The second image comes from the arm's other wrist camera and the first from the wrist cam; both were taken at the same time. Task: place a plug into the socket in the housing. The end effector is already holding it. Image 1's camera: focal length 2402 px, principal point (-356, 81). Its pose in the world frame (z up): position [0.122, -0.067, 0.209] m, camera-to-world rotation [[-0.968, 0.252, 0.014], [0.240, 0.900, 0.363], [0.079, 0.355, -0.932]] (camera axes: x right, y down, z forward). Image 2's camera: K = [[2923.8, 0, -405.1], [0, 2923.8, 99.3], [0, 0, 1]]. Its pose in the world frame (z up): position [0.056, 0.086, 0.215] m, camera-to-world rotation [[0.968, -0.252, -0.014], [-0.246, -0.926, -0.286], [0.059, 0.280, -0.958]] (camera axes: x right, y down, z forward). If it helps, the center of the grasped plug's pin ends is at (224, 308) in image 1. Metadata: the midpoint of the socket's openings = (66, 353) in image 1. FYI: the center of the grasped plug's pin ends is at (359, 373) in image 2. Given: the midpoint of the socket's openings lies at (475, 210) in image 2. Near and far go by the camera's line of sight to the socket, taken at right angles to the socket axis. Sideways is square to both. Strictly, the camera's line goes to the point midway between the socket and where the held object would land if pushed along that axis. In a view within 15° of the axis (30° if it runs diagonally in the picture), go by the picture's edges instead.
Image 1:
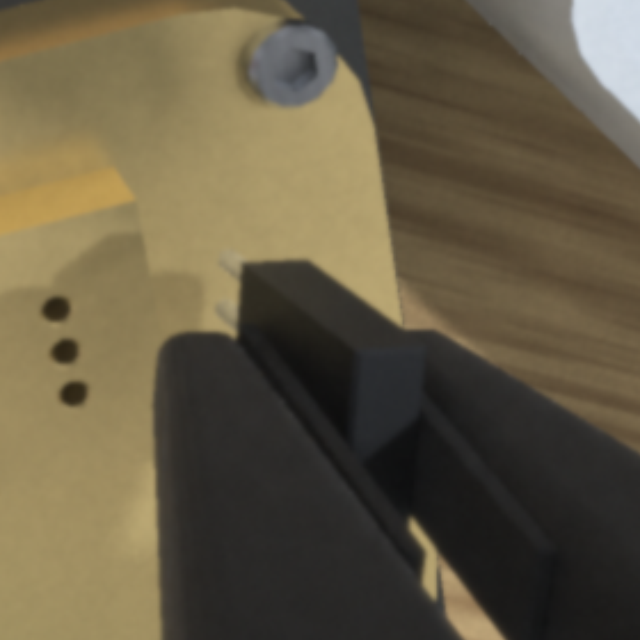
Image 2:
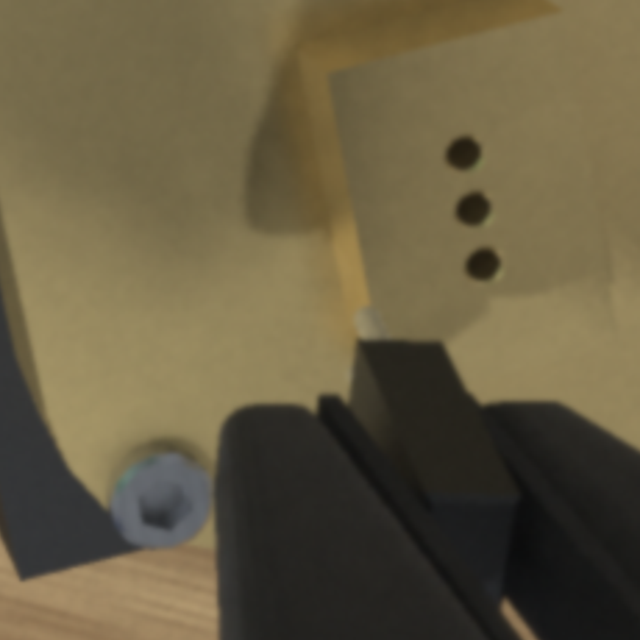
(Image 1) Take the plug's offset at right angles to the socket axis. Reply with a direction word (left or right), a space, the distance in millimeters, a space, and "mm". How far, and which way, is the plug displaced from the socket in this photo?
right 10.9 mm

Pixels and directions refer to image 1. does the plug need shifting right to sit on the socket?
no
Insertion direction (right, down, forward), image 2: [-0.06, -0.28, 0.96]
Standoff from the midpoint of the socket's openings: 7.4 mm
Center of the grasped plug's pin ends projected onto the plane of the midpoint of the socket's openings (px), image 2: (319, 326)

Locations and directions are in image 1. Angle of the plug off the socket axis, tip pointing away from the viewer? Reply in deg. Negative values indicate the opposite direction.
3

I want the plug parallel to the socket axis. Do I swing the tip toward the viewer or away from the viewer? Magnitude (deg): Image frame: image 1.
Toward, 3°

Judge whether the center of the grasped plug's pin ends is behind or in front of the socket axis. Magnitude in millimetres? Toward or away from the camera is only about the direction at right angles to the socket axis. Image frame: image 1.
In front, 1.3 mm

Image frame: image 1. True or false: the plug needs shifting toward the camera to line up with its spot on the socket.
False
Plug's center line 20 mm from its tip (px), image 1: (359, 420)
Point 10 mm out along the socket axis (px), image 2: (539, 269)

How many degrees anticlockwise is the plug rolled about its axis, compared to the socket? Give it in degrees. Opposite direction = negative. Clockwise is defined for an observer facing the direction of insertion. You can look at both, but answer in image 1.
-15
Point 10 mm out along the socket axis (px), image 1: (102, 421)
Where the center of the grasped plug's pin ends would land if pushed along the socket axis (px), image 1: (192, 262)
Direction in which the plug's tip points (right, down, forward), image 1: [-0.17, -0.25, 0.95]
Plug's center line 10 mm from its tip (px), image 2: (398, 463)
